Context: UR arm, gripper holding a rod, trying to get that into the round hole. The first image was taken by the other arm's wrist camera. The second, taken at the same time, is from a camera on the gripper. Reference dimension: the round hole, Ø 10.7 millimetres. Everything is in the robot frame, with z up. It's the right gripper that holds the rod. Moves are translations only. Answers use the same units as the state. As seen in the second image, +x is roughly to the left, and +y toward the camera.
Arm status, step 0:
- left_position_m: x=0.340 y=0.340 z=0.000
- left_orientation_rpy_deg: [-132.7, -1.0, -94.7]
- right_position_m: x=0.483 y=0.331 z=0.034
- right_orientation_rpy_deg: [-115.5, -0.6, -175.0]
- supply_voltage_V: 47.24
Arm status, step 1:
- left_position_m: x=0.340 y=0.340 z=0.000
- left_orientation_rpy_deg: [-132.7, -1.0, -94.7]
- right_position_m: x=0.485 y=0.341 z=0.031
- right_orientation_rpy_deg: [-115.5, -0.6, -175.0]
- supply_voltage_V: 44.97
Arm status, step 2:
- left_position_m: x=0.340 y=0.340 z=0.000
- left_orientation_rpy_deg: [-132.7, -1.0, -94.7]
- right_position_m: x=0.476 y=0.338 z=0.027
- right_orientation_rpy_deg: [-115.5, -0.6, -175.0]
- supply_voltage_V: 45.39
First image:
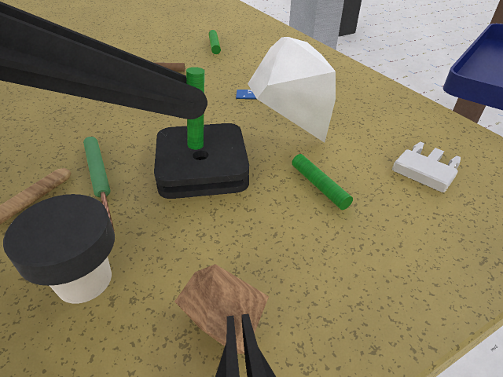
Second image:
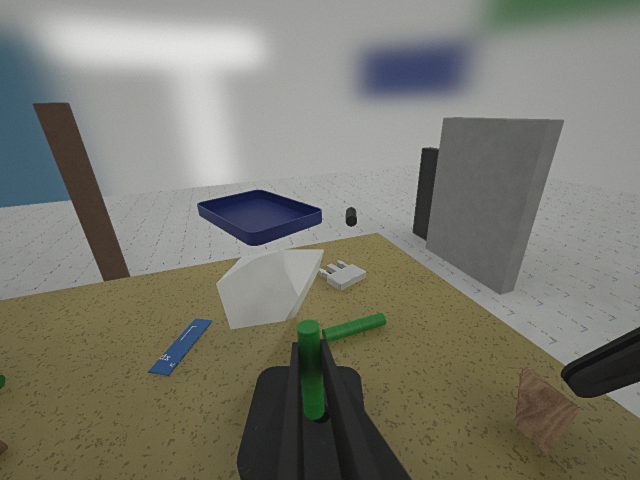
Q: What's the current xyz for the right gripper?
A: x=0.476 y=0.338 z=0.027

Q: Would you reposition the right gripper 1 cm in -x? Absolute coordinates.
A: x=0.466 y=0.338 z=0.027

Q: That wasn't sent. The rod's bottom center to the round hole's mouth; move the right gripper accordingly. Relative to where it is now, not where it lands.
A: x=-0.003 y=-0.003 z=-0.006
